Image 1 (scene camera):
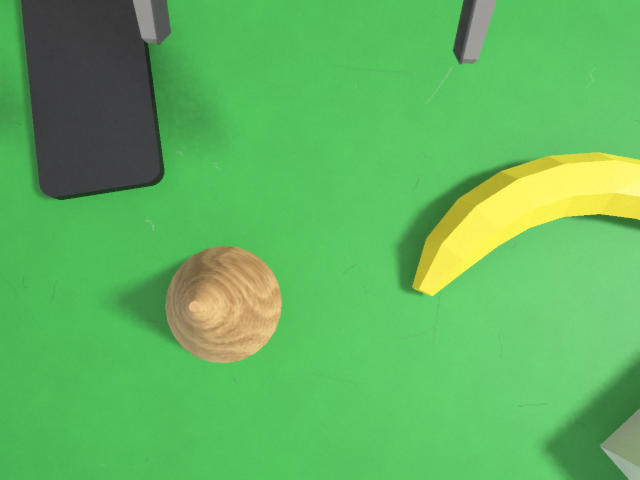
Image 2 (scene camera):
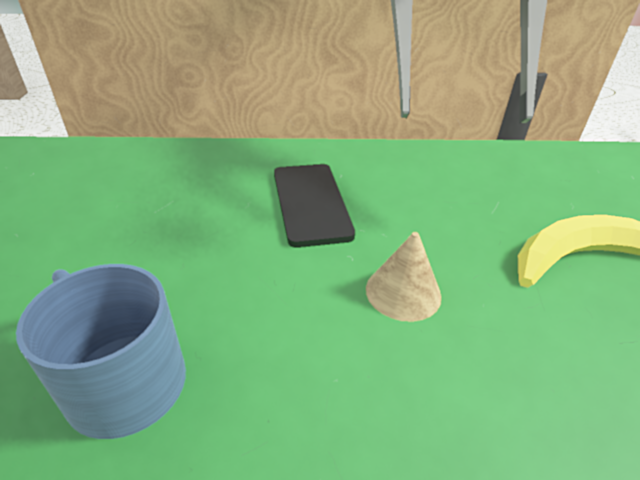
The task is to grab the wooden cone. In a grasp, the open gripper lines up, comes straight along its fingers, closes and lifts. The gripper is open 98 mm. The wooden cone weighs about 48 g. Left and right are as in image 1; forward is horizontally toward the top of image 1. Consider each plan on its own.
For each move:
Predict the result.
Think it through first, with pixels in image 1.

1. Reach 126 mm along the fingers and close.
Open fingertips: (202, 300) and (399, 314)
Their height above the table: 34 mm
Way in: a finger hits the wooden cone at (195, 287).
Answer: A finger hits the wooden cone on the way in.

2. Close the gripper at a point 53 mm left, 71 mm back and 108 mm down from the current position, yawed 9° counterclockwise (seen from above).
Open fingertips: (124, 280) and (306, 265)
Their height above the table: 15 mm
Way in: clear.
The fingers overlap it by 11 mm from their tips.
They meet a corner or a slope.
That's too steep for friction to hold.
Answer: It slips out of the fingers as they lift.
